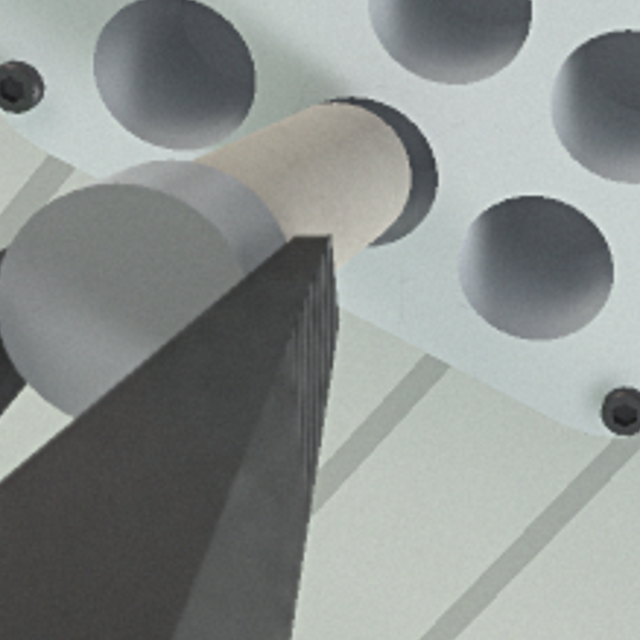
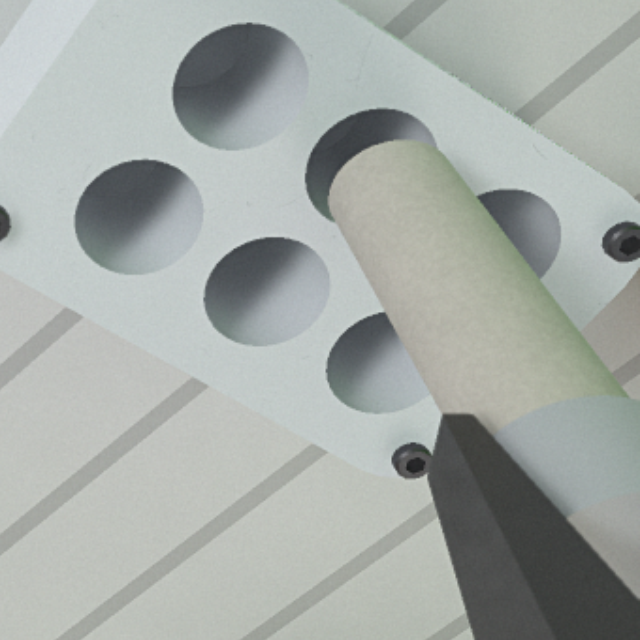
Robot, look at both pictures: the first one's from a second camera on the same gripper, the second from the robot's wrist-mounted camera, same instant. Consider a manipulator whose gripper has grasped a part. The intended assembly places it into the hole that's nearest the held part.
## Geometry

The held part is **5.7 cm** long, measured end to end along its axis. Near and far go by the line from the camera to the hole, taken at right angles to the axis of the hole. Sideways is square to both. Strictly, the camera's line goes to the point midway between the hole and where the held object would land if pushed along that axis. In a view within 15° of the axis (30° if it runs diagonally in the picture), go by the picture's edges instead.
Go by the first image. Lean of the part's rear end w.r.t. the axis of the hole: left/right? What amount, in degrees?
1° right
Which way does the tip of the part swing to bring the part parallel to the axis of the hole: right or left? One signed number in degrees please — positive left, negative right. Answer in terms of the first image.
-1
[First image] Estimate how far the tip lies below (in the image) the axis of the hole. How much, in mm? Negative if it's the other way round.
-1.0
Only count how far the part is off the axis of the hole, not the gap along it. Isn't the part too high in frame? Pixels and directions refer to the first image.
Yes
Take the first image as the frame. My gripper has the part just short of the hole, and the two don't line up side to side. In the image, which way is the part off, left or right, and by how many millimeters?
Left, 1.0 mm
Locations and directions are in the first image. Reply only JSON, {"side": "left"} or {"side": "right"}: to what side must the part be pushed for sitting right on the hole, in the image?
{"side": "right"}
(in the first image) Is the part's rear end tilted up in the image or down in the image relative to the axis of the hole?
Up
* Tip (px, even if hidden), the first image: (340,173)
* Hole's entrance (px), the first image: (358,173)
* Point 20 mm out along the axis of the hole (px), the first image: (302,242)
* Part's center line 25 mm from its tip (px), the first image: (263,220)
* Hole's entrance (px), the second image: (371,169)
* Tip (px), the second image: (387,186)
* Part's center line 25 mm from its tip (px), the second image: (471,314)
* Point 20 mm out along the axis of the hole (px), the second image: (442,240)
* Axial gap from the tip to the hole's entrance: 3.0 mm
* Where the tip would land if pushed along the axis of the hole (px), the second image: (378,176)
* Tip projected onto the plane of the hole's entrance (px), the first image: (347,164)
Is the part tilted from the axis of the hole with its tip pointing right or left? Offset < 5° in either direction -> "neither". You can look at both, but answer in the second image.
Right
